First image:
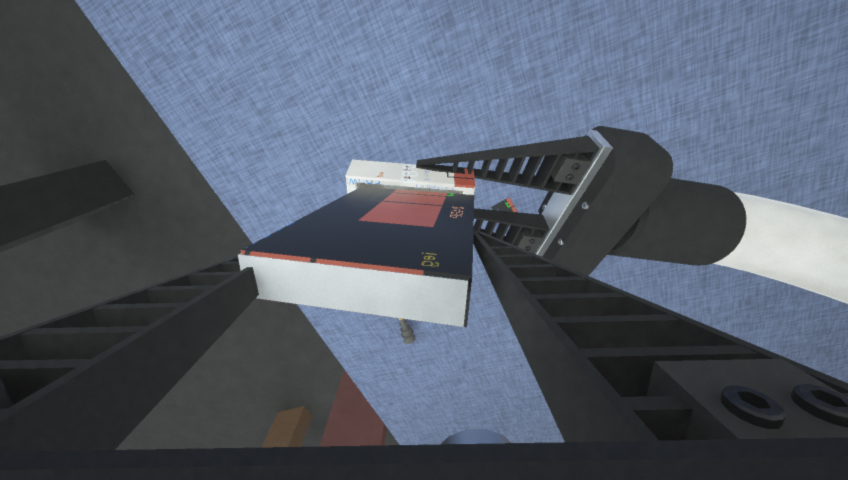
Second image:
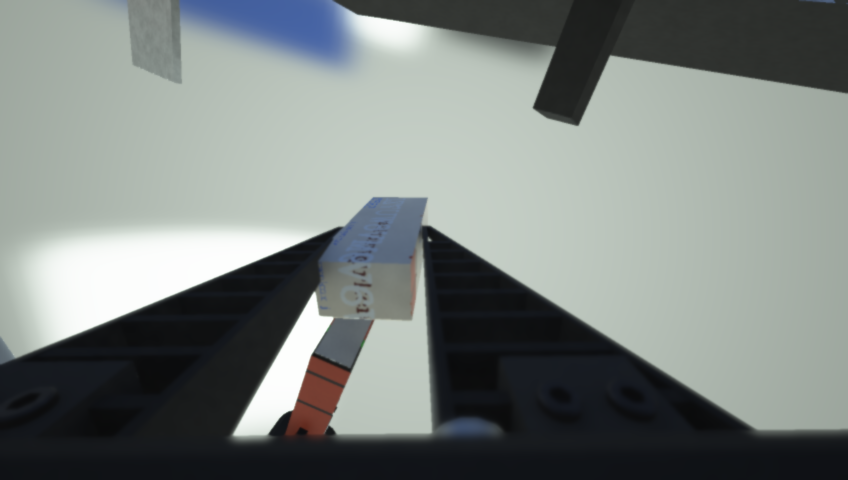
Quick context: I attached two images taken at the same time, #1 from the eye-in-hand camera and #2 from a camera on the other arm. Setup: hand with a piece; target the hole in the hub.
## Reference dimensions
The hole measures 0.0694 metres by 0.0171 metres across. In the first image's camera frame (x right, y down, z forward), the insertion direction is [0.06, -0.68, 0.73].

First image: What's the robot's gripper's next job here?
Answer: Swing the piece's tail end 10 deg right and 23 deg away from the camera, pivoting on its leading end. Turn it 4 deg clockwise, as seen from its tail end. Shift the piece 4.4 mm left and 9.2 mm away from the camera. Then slide it straight in.
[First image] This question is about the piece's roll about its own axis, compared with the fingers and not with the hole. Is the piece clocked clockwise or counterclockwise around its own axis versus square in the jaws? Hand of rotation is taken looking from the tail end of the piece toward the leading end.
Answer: clockwise
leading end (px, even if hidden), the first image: [415, 203]
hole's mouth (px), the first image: [409, 198]
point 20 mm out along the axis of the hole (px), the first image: [406, 217]
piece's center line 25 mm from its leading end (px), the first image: [406, 214]
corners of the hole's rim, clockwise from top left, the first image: [356, 183], [463, 191], [459, 212], [358, 204]
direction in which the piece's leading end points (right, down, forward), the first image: [0.18, -0.33, 0.93]
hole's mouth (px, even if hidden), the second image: [383, 264]
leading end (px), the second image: [363, 301]
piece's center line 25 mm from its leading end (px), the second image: [349, 335]
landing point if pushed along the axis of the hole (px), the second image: [360, 268]
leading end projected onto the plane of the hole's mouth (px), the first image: [417, 187]
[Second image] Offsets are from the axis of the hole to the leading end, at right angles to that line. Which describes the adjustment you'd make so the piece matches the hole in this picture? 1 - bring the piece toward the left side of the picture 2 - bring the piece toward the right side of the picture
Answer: 2
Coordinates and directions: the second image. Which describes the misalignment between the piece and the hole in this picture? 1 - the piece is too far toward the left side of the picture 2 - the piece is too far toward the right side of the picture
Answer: 1
